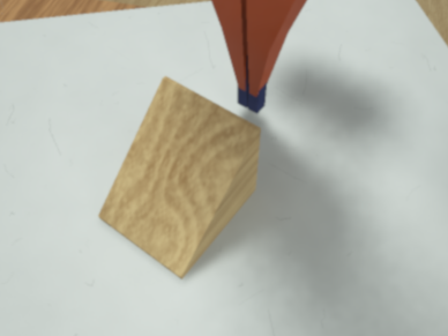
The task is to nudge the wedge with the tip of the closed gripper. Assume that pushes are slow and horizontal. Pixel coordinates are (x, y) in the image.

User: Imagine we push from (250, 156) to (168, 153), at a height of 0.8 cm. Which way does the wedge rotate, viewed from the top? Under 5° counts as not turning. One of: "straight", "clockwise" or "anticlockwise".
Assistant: anticlockwise
